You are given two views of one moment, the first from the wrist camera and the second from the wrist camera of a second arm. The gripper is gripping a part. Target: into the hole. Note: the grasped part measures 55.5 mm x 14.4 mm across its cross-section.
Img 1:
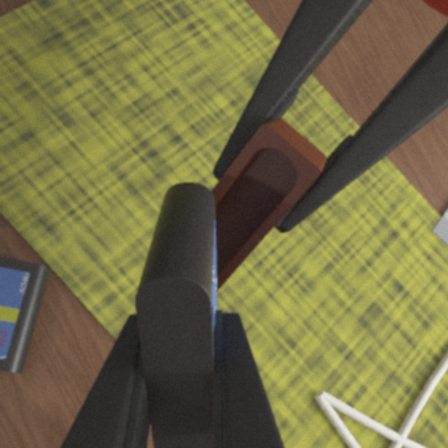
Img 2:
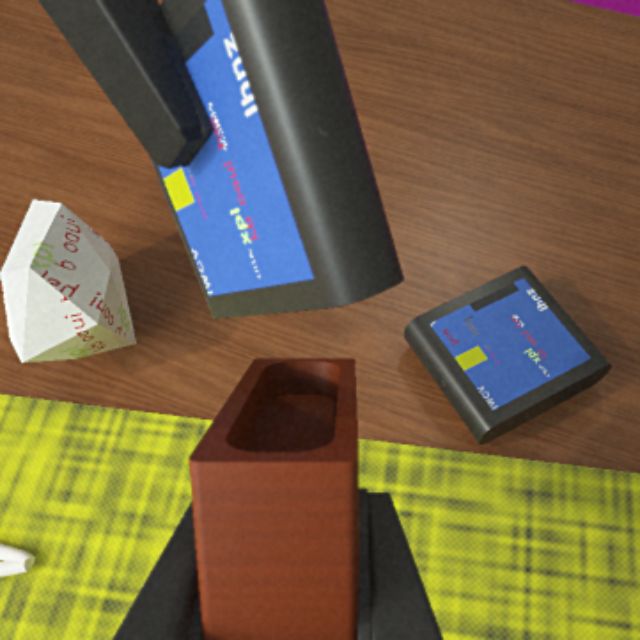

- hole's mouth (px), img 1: [229, 224]
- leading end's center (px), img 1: [192, 268]
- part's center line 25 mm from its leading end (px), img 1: [187, 318]
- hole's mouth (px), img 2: [293, 396]
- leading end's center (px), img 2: [295, 301]
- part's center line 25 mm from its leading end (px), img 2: [247, 165]
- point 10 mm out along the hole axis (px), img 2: [291, 340]
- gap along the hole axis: 15 mm
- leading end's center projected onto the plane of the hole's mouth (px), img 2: [297, 378]
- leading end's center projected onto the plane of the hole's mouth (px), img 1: [207, 252]
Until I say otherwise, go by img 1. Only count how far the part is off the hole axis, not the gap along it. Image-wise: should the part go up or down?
Up
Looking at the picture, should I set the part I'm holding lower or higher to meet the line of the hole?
higher
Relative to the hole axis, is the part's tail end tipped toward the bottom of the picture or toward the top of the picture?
down
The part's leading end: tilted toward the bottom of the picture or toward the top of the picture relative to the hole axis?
up
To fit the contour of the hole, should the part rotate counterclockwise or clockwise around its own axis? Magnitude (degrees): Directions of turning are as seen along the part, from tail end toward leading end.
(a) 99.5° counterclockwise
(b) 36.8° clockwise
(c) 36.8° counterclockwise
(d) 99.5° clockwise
b
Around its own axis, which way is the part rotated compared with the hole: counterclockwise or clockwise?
counterclockwise
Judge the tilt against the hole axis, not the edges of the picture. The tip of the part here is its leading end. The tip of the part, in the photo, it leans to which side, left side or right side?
left
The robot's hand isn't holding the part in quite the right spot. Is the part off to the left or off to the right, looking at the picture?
It's off to the left.
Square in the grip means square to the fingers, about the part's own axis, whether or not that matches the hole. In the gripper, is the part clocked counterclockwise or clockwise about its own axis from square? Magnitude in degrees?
0.0°
